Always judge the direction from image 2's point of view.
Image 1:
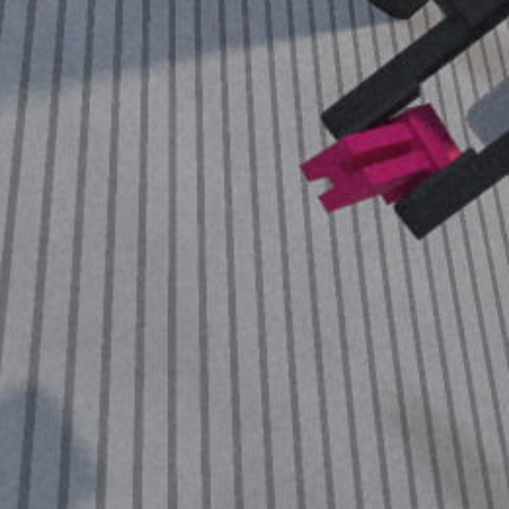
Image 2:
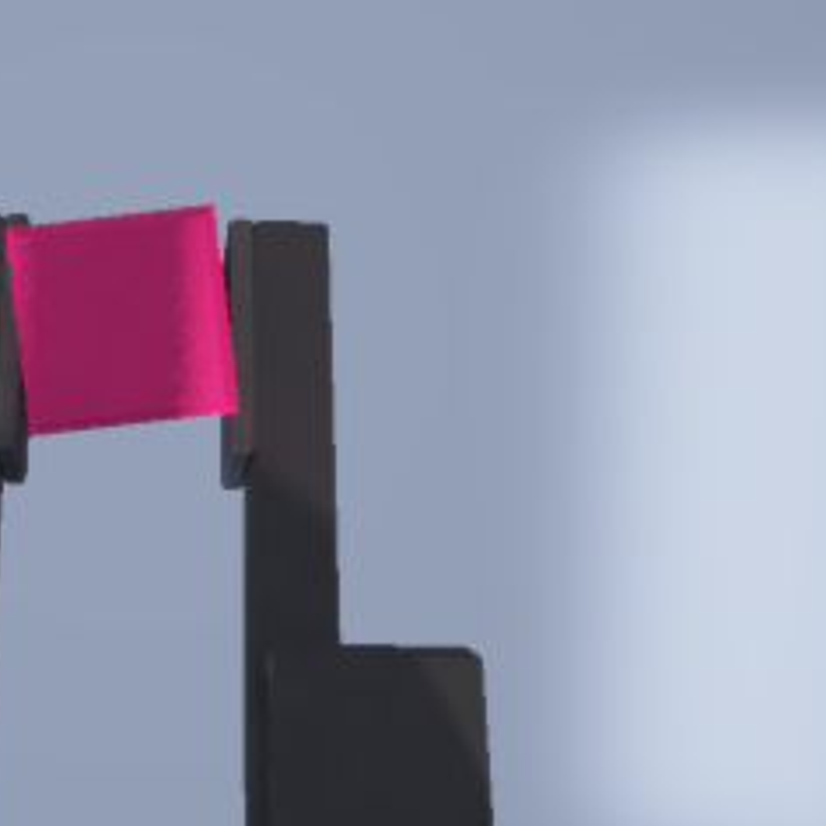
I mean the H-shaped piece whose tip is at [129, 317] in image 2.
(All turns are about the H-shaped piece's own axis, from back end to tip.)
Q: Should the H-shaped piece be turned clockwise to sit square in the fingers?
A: yes
